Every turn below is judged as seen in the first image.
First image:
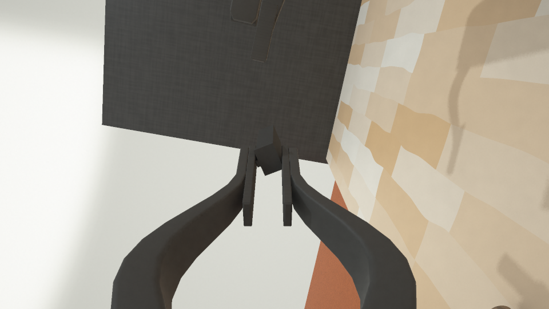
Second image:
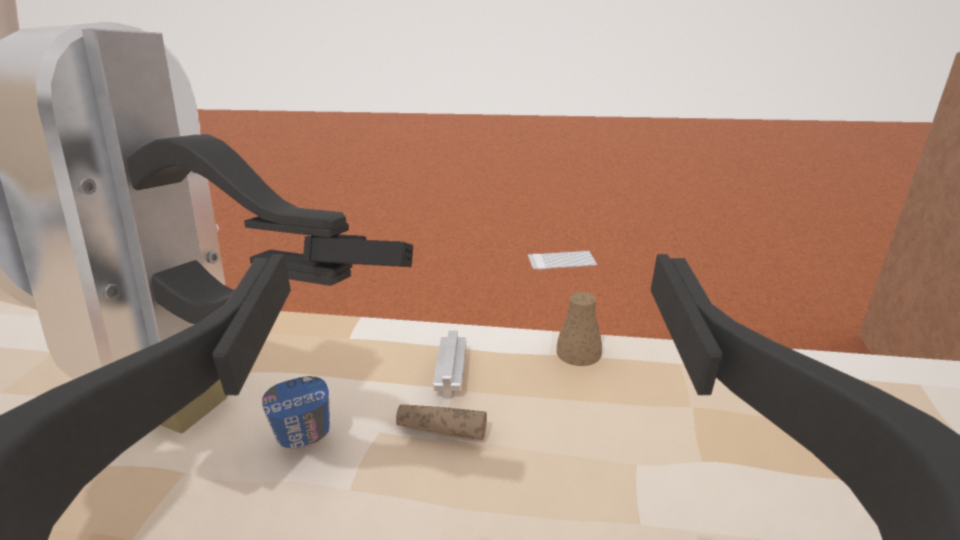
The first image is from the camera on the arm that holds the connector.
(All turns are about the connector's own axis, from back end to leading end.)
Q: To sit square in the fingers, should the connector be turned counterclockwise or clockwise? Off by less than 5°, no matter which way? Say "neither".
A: clockwise
